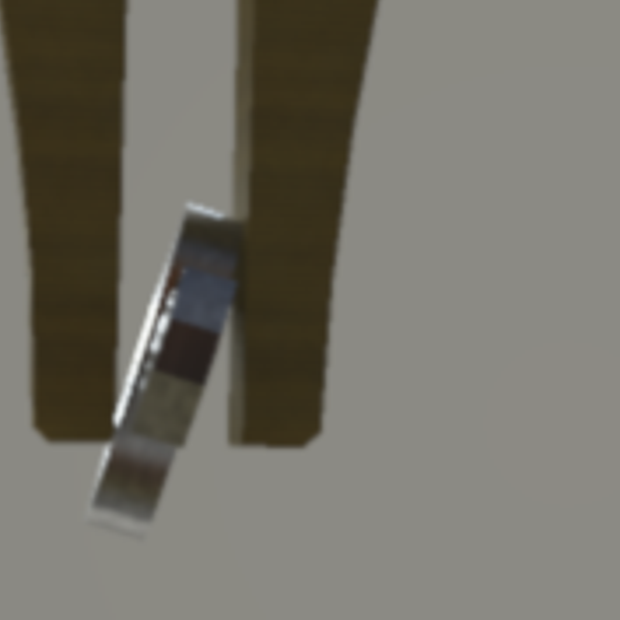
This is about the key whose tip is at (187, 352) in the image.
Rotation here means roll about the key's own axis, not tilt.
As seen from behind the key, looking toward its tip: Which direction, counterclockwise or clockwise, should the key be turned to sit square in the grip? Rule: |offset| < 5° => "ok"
Clockwise
